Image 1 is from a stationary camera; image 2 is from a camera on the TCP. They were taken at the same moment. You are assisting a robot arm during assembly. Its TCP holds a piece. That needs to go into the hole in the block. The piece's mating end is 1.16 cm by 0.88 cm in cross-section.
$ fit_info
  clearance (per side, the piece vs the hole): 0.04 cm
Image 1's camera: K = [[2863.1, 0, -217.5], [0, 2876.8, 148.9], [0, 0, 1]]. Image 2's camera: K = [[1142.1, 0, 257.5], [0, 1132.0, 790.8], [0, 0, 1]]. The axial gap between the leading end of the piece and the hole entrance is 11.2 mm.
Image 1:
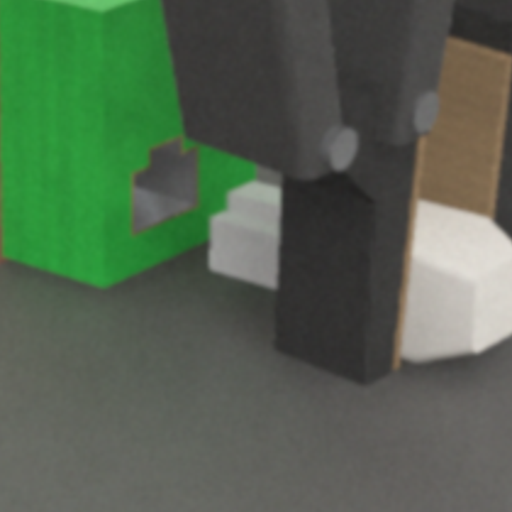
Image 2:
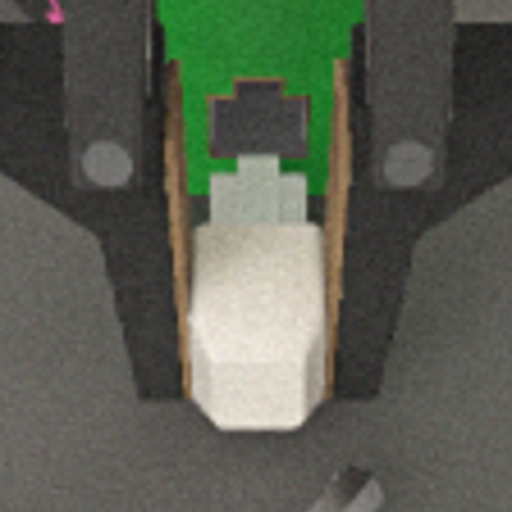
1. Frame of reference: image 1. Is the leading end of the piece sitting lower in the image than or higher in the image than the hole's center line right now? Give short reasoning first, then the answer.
Tip at (238, 229), hole at (165, 190)
Gap along the axis ≈ 11.2 mm
Pushed straight in, it lands at (164, 208)
Its miss has a component of 18.0 px toward the bottom of the picture
Scale that way ≈ 8.19 px/mm
Offset = 18.0 / 8.19 = 2.2 mm
Final answer: Lower

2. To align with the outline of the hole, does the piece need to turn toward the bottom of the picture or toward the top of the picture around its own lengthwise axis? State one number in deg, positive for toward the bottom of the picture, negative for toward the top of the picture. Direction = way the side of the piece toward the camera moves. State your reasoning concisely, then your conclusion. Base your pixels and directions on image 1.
Across its tip, its midline runs from (238, 263) to (239, 195)
Matched to the hole, that would run from (238, 263) to (239, 195)
So it's rolled about 0°
Final answer: 0

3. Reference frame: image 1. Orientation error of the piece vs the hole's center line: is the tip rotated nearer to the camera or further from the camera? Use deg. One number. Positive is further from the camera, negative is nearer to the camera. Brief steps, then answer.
If it were straight, the piece would be seen about 56° from end-on
It's seen about 56° from end-on
Its rear end leans 56 - 56 = 0°
Final answer: 0

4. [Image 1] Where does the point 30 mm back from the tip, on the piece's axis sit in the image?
(453, 290)

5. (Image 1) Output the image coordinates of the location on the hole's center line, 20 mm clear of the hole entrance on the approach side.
(299, 227)

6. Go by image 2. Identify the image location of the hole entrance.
(258, 127)

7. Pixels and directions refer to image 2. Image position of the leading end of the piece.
(258, 197)

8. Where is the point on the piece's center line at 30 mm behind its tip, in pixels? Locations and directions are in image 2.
(258, 359)

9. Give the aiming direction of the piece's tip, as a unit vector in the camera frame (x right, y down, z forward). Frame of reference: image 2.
[0.00, -0.87, 0.49]

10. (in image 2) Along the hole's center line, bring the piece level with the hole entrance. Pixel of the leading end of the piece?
(258, 145)

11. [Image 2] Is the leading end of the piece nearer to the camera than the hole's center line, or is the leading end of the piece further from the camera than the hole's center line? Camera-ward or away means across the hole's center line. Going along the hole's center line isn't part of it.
Further

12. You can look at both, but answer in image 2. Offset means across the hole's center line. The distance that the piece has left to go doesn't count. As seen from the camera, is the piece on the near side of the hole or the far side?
far
